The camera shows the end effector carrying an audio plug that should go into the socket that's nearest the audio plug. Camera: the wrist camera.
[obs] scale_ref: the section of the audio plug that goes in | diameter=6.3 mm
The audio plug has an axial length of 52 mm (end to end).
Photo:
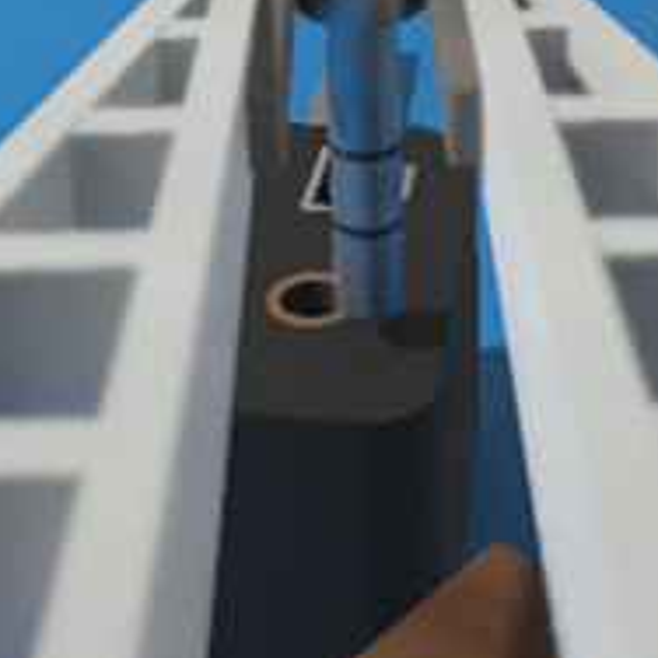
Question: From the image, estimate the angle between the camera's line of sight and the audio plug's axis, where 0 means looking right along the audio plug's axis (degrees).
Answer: 57°

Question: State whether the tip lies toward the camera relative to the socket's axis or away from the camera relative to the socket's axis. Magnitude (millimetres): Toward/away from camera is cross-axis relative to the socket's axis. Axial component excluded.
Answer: Toward, 5.8 mm

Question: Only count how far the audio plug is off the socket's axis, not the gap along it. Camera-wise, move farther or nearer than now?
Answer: Farther

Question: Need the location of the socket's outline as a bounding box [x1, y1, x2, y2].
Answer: [278, 279, 347, 319]

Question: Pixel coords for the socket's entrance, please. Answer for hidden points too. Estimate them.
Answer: (312, 298)

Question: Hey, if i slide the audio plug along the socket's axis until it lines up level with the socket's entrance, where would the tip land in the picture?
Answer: (371, 332)

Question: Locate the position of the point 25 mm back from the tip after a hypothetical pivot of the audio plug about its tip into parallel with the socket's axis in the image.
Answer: (362, 57)

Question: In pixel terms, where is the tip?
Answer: (370, 308)

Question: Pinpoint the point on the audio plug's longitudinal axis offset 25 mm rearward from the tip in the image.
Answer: (362, 57)

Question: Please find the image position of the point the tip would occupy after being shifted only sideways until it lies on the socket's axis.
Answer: (311, 275)
